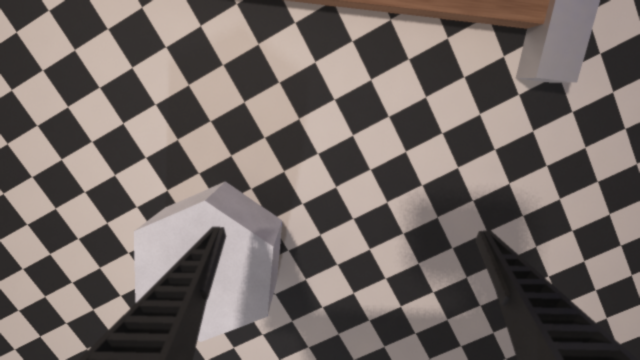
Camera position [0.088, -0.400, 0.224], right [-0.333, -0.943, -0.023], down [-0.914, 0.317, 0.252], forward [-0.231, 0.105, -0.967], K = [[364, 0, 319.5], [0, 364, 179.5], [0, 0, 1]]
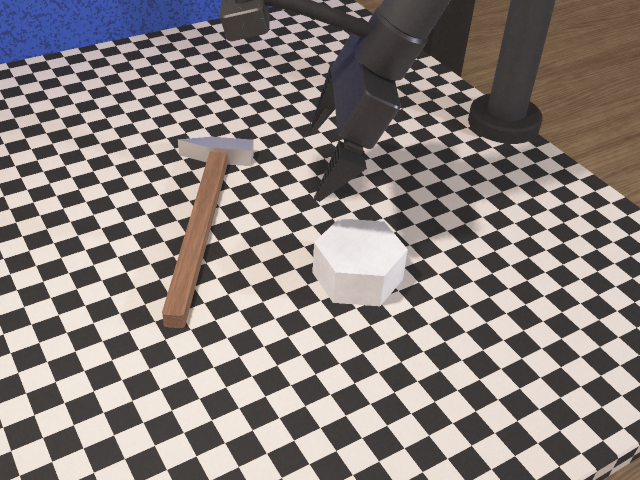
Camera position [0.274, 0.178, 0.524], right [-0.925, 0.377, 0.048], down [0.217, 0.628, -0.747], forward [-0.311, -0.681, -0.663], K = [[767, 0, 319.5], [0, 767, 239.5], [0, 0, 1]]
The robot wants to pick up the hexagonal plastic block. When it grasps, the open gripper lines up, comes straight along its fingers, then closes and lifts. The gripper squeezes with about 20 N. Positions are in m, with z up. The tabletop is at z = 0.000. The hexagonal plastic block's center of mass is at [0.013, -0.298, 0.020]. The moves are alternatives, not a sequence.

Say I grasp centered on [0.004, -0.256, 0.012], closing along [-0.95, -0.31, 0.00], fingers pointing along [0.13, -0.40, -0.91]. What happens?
A finger catches its edge, and pushes it aside.

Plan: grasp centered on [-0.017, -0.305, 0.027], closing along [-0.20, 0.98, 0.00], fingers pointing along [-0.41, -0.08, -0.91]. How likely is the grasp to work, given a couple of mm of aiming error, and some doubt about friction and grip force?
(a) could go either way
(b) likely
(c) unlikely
a

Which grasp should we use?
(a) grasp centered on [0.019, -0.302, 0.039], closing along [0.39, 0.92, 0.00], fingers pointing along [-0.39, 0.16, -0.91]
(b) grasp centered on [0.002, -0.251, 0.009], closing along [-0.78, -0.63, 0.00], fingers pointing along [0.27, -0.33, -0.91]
(a)
